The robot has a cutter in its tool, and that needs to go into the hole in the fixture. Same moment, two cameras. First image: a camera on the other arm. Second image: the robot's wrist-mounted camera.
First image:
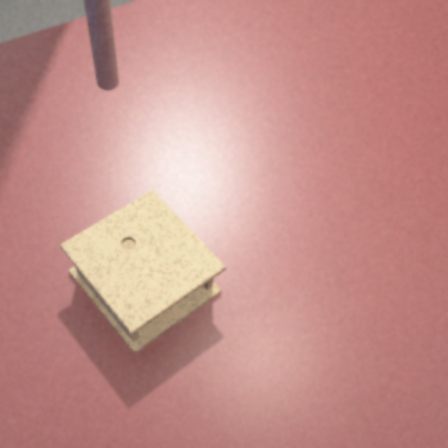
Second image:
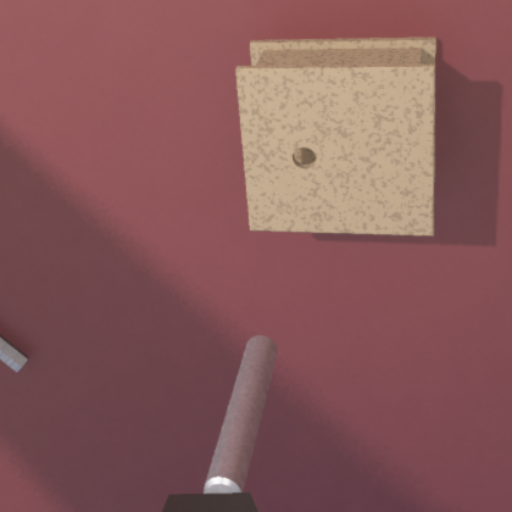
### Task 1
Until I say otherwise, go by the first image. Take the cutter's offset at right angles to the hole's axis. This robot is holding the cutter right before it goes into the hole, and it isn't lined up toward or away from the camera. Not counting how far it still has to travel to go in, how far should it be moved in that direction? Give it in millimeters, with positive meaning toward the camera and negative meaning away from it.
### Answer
-2.3 mm
